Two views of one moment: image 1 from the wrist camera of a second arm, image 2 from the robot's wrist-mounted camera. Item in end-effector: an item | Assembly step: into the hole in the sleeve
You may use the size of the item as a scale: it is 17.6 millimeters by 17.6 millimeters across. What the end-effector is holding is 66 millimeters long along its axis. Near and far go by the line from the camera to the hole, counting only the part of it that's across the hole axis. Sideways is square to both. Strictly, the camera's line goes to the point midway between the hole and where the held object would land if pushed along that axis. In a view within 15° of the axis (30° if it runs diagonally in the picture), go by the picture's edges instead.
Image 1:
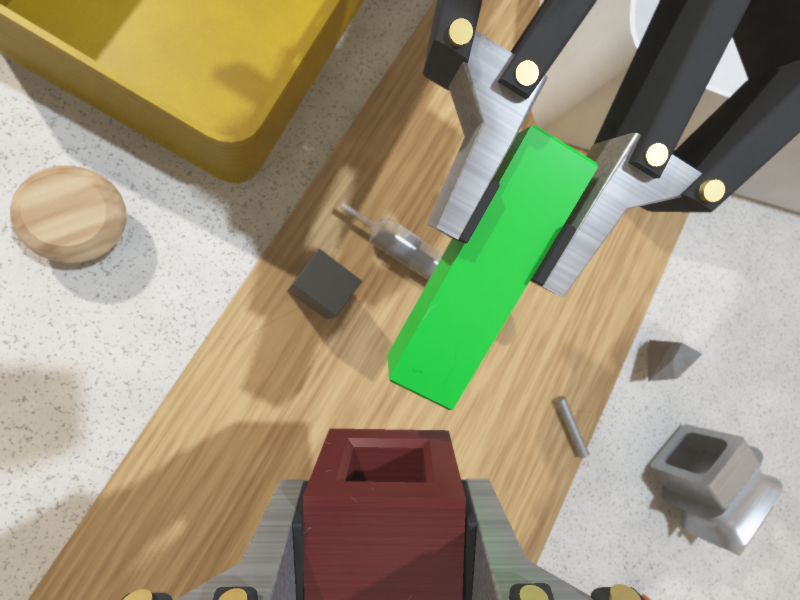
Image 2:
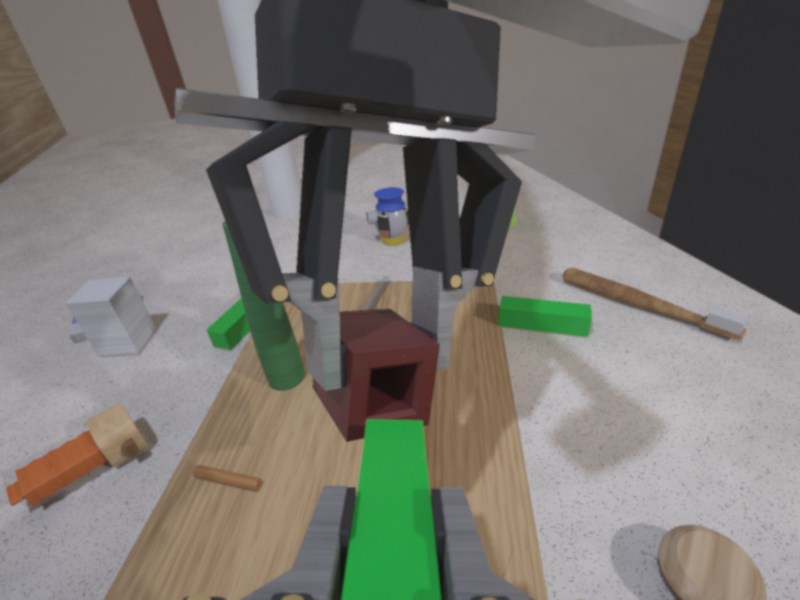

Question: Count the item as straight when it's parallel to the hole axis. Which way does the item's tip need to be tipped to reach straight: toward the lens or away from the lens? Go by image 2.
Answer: Toward the lens, by 20°.
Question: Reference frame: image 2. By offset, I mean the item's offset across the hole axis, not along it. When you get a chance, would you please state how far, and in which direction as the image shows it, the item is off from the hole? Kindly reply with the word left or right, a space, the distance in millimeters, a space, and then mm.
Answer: left 11 mm
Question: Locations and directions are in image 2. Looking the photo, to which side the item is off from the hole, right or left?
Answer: Left
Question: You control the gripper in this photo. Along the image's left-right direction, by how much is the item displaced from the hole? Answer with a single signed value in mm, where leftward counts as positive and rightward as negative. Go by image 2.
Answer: +11 mm
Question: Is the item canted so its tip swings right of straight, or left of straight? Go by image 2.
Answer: Right
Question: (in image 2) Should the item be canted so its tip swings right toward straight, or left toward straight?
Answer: Left
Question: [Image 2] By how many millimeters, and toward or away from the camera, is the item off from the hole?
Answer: 2 mm away from the camera.
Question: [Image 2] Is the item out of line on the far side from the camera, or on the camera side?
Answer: On the far side from the camera, 2 mm.
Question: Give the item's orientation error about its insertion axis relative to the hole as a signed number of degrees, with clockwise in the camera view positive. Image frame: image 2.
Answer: -4°
